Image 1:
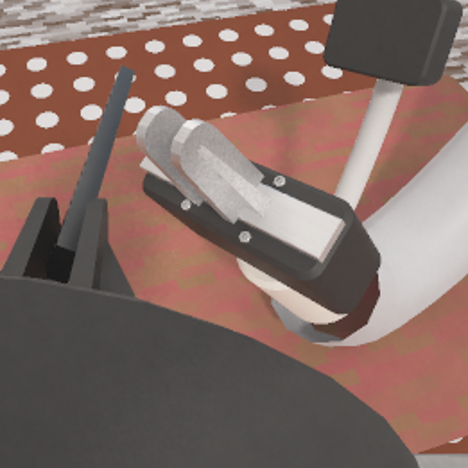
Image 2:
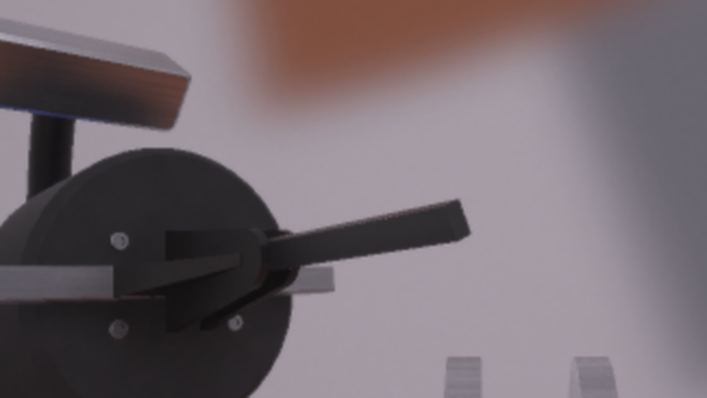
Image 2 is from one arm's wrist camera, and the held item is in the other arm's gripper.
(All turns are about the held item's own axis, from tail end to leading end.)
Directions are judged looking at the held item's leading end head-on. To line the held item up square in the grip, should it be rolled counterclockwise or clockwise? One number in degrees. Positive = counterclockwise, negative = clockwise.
-22.3

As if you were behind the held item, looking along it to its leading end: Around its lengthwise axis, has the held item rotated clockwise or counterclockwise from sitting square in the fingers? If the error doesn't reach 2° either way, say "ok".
Clockwise

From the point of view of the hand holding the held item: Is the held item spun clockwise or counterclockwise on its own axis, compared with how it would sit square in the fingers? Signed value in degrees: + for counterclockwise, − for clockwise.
-22.3
